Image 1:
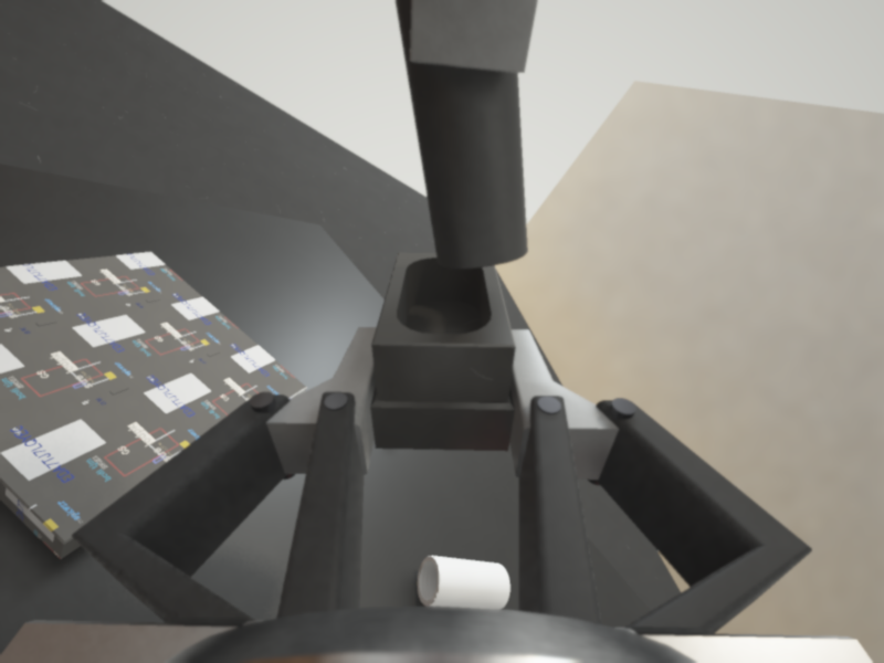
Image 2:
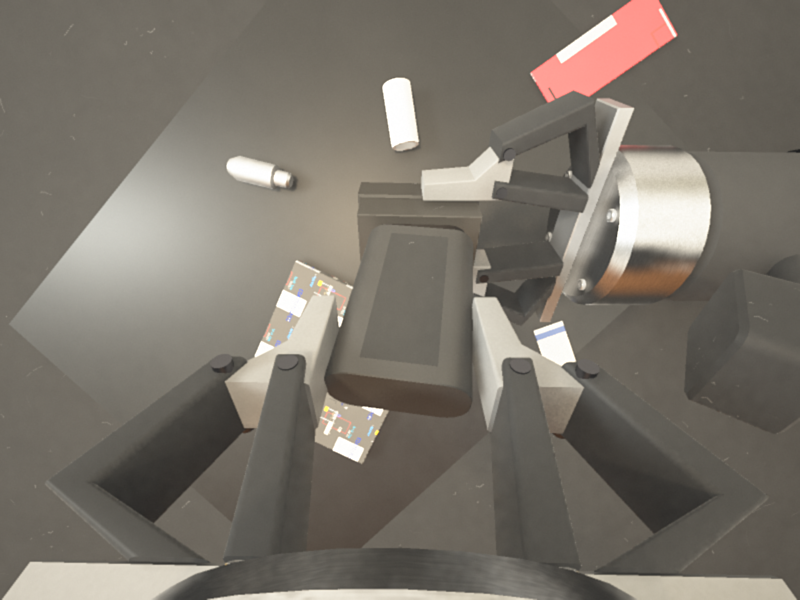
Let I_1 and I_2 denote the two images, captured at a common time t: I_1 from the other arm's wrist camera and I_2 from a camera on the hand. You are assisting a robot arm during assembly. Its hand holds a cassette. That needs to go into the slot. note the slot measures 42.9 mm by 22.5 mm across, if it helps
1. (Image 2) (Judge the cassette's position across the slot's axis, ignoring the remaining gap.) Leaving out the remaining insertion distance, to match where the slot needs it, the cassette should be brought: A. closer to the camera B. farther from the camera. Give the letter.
B

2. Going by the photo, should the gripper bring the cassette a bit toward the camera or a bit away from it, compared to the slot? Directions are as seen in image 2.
A bit away from the camera, 8.0 mm.

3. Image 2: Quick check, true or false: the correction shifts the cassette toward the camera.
False

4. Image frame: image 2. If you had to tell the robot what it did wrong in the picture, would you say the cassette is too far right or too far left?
I'd say it's too far right.

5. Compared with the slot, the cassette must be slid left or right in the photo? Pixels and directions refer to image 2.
Left

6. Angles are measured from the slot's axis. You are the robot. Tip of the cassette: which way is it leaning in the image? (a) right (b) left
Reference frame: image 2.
a

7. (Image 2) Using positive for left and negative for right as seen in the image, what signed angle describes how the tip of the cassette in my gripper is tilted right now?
-8°

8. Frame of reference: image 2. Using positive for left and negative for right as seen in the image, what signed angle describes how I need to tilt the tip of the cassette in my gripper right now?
8°

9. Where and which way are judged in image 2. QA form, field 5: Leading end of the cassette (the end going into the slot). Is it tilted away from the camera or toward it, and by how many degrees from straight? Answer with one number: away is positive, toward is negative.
-9°
